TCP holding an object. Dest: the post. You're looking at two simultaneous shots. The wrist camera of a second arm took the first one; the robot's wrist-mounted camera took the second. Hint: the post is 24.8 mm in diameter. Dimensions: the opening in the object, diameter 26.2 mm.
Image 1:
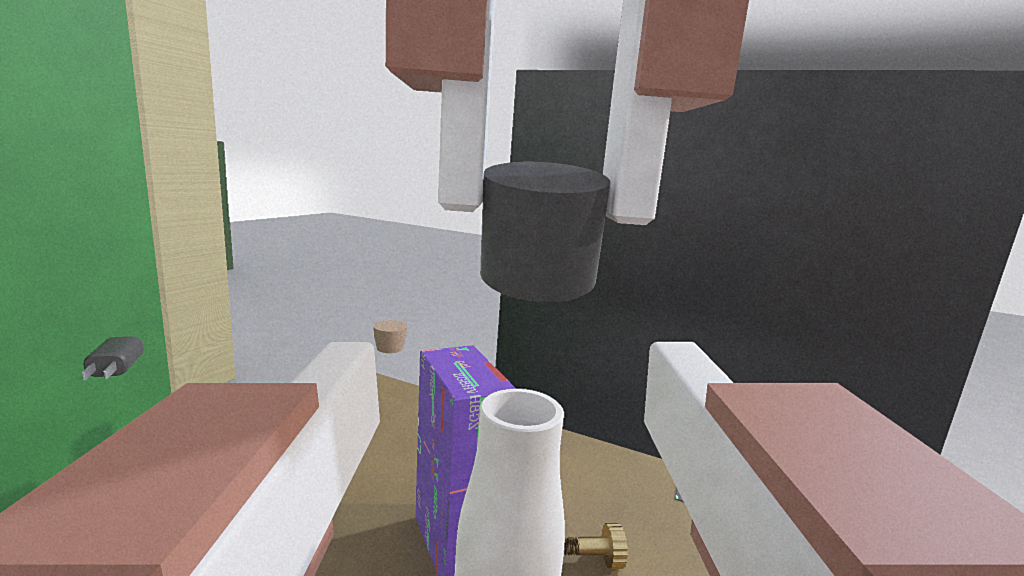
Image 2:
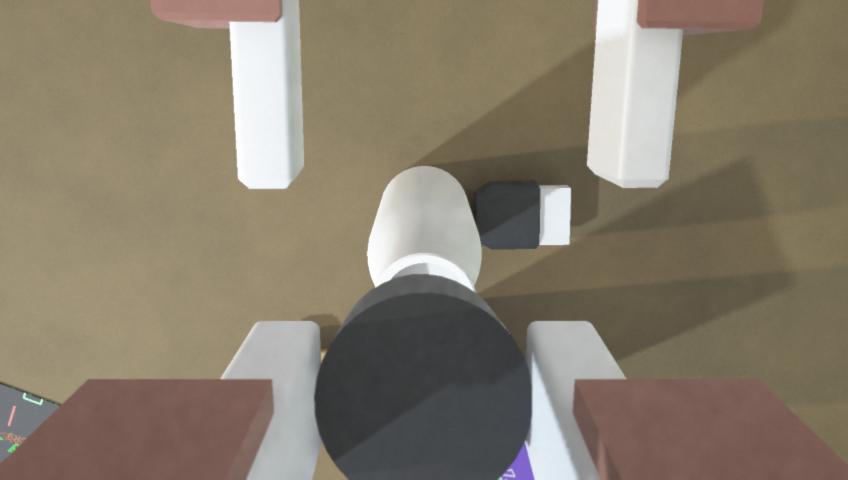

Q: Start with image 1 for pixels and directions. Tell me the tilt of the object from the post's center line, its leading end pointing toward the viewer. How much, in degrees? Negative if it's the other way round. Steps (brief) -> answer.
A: If it were straight, the object would be seen about 77° from end-on
It's seen about 65° from end-on
Its rear end leans 77 - 65 = 12° toward the viewer, so its leading end points away from the viewer
Answer: -12
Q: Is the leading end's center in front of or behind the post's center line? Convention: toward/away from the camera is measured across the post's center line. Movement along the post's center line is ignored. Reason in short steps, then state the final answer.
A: Image 1: leading end at (537, 275), post at (522, 407)
Image 2: leading end at (421, 359), post at (424, 303)
Let g be the gap along the axis, d the offset away from image 1's camera, and s the offset to the right in image 1
s ≈ 1.1 mm
In image 1 it looks 34.6 mm out along the axis: 0.88 g + 0.48 d = 34.6
In image 2 it looks 9.9 mm out along the axis: 0.33 g + 0.94 d - 0.08 s = 9.9
Solving: g = 41.5 mm, d = -3.9 mm
Answer: In front
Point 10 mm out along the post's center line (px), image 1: (524, 376)
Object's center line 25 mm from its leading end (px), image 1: (546, 183)
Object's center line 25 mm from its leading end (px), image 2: (423, 398)
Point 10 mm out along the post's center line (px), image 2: (425, 318)
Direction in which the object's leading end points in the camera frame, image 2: [-0.02, -0.06, 1.00]
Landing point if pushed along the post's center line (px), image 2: (421, 287)
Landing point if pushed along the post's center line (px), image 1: (525, 414)
